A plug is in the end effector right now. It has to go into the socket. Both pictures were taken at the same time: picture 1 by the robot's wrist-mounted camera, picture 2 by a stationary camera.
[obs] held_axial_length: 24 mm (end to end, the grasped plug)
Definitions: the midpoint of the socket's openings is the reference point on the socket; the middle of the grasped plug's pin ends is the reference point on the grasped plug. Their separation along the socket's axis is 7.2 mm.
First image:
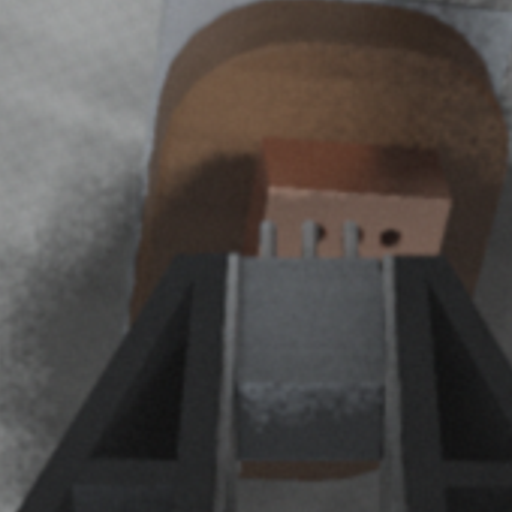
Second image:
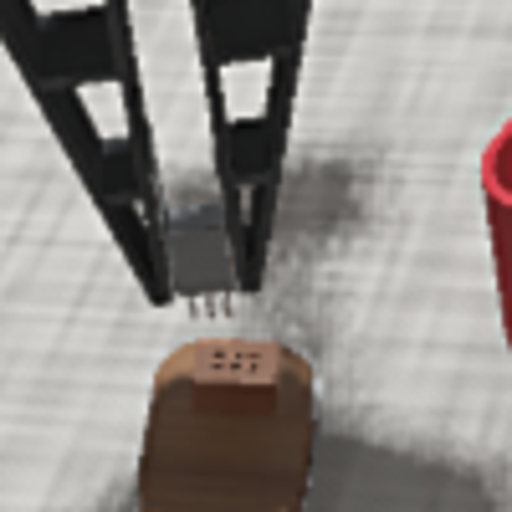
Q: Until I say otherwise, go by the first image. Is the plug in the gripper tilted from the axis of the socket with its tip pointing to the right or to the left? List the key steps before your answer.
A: Tip at (309, 243)
20 mm back along its center line: (310, 392)
If it were straight, that would be at (336, 393)
The difference has a component of 25.6 px to the left
At about 12.67 px/mm, that's 25.6 / 12.67 = 2.0 mm
Its back end leans asin(2.0 / 20) = 6° that way, so its tip points to the right
So: right

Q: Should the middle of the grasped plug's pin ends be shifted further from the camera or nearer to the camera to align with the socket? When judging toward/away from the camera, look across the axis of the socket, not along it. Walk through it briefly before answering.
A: The first image: tip at (309, 243), socket at (349, 252)
The second image: tip at (210, 311), socket at (235, 360)
Let g be the gap along the axis, d the offset away from the first image's camera, and s the offset to the right in the first image
s ≈ -3.3 mm
In the first image it looks -1.5 mm out along the axis: 0.61 g + 0.79 d + 0.01 s = -1.5
In the second image it looks 9.7 mm out along the axis: 0.77 g - 0.63 d + 0.13 s = 9.7
Solving: g = 7.1 mm, d = -7.4 mm
So: further

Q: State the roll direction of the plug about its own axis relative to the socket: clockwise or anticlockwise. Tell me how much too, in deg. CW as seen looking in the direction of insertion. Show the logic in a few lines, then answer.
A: Across its tip, its midline runs from (263, 243) to (355, 243)
Matched to the socket, that would run from (263, 237) to (354, 249)
So it's rolled about 9° anticlockwise
So: anticlockwise, 9°

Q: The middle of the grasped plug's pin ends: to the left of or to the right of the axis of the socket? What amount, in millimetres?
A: left, 3.3 mm

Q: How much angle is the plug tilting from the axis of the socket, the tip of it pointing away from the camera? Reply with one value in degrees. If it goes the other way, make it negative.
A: 2
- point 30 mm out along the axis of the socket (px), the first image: (395, 475)
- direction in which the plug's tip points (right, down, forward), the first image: [-0.01, -0.62, 0.78]
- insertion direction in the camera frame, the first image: [-0.11, -0.63, 0.77]
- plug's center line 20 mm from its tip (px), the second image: (198, 231)
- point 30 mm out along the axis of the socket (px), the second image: (232, 240)
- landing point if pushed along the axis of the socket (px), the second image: (211, 339)
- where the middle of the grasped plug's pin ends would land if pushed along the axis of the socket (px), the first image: (300, 195)
